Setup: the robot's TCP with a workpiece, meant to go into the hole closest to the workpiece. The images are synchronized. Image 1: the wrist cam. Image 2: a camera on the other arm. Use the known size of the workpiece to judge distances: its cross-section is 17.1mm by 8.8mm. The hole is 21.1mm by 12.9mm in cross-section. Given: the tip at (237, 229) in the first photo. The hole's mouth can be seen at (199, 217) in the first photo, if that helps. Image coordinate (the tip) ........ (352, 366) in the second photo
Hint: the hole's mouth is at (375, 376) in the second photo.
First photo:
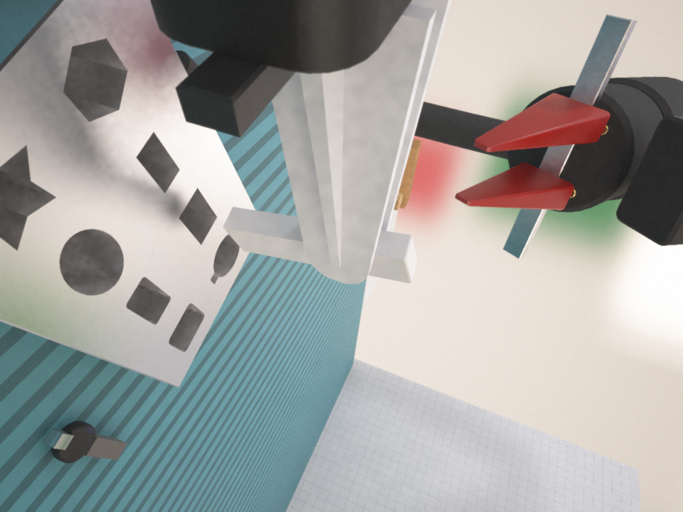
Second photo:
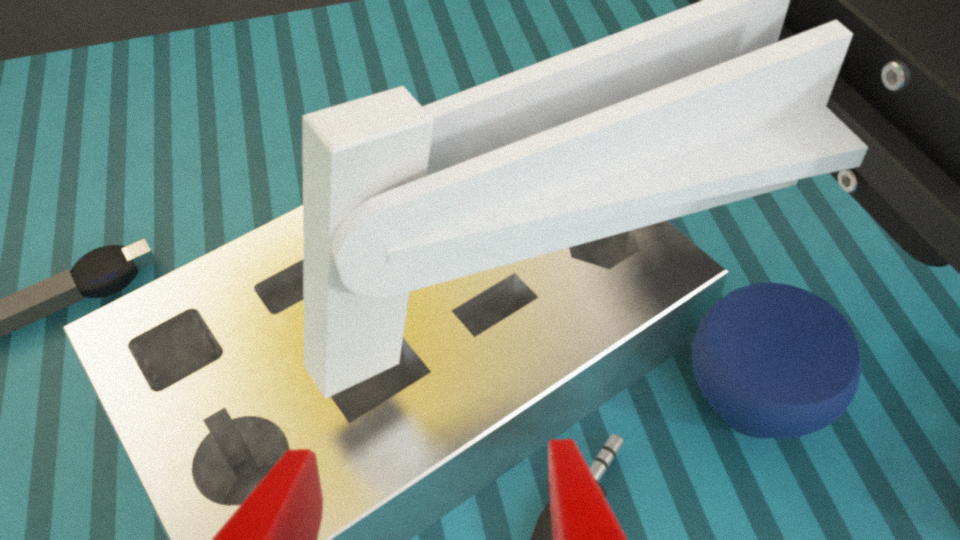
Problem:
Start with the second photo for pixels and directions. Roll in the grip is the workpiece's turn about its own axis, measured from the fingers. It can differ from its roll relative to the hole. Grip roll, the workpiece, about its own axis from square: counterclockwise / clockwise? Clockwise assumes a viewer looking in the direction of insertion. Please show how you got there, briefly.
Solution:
Across its tip, its midline runs from (316, 382) to (385, 350)
Square in the fingers, that would run from (313, 375) to (389, 356)
So it's rolled about 12° counterclockwise
=> counterclockwise
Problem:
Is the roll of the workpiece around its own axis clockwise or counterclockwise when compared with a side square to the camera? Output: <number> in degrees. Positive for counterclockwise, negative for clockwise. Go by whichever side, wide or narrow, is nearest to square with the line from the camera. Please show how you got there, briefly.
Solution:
Across its tip, its midline runs from (316, 382) to (385, 350)
Square to the camera, that would run from (312, 364) to (391, 368)
So it's rolled about 33° counterclockwise
=> +33
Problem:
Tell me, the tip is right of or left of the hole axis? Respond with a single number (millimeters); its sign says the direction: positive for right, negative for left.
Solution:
-4.2
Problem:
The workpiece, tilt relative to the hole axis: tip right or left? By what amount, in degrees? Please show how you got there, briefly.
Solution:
Tip at (352, 366)
50 mm back along its center line: (363, 193)
If it were straight, that would be at (304, 199)
The difference has a component of 59.2 px right
At about 6.31 px/mm, that's 59.2 / 6.31 = 9.4 mm
Its rear end leans asin(9.4 / 50) = 11° that way, so its tip points left
=> left, 11°
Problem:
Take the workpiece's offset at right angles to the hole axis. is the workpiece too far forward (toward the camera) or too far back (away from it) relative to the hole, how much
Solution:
too far forward, 4.0 mm
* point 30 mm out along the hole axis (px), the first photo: (273, 243)
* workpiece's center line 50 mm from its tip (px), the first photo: (364, 251)
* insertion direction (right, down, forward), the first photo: [-0.92, -0.31, 0.22]
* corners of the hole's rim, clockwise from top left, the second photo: (319, 381), (400, 333), (431, 372), (349, 423)
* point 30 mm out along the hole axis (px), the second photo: (355, 296)
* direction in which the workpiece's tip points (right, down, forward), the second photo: [-0.15, 0.64, 0.75]
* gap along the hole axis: 12.7 mm
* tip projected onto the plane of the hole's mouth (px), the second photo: (360, 397)
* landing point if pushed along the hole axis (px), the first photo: (207, 219)
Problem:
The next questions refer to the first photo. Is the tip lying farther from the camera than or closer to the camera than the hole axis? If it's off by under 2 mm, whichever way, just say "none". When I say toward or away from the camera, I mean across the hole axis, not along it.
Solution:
farther
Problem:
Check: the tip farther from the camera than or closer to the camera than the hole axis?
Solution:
farther
